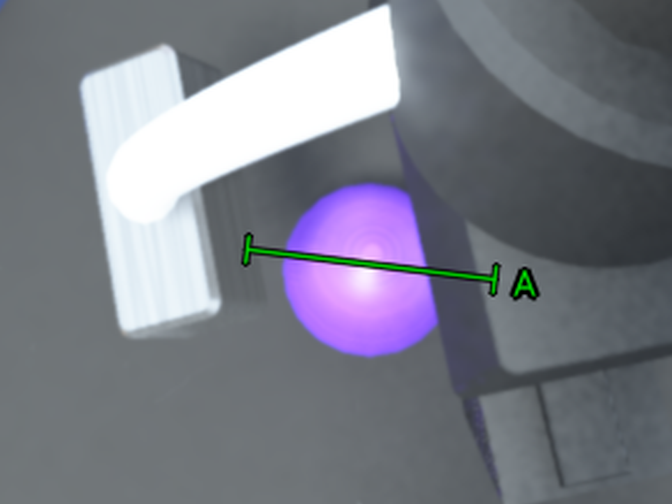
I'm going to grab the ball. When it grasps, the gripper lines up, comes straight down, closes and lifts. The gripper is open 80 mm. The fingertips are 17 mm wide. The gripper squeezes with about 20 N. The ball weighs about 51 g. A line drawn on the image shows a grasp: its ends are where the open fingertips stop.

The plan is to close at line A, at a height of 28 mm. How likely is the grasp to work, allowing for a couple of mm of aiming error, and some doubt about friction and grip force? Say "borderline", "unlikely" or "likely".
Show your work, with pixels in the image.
Open fingertips: [247, 249] and [494, 279]
Way in: clear.
The fingers overlap it by 26 mm from their tips.
Width at the pads: 54 mm
Once gripped, the pads press on it about 10° from head-on.
Weight: about 51 g
Center of mass: [369, 269], 2 mm horizontally from the middle of where it's gripped
The pads can hold that.
Answer: likely
